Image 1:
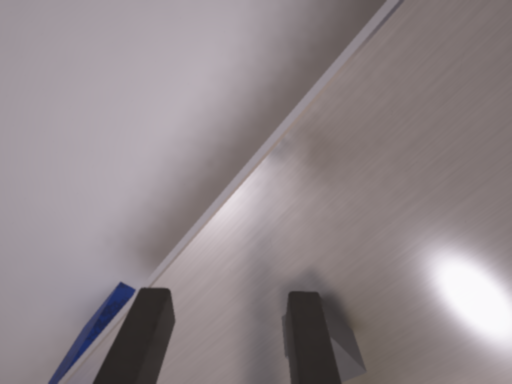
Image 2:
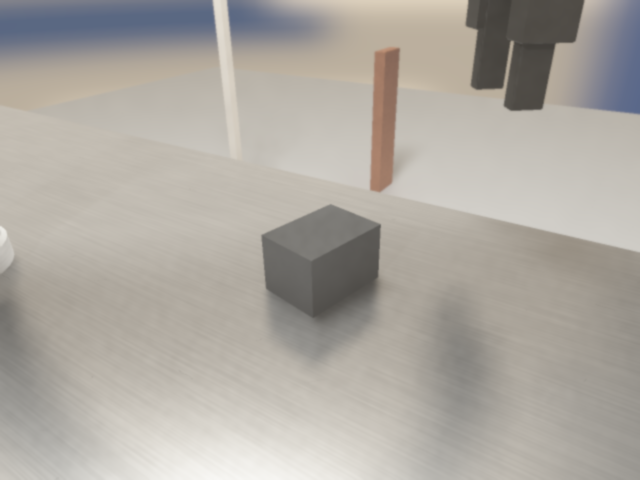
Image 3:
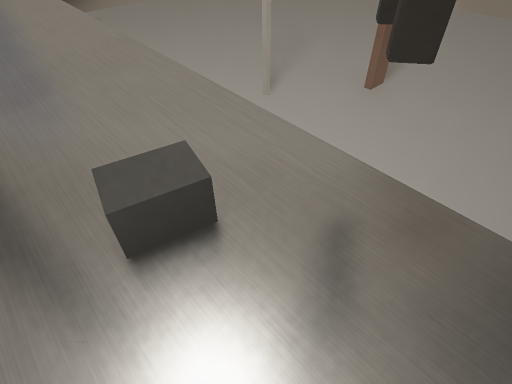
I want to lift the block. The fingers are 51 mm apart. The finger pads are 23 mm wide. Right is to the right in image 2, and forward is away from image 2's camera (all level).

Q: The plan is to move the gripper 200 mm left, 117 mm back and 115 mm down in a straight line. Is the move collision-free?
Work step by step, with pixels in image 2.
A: Path of the gripper's tip: (503, 97) to (224, 324)
Height above the table: 102 mm to -13 mm
After 137 mm, a finger hits the block at (354, 229).
Answer: No
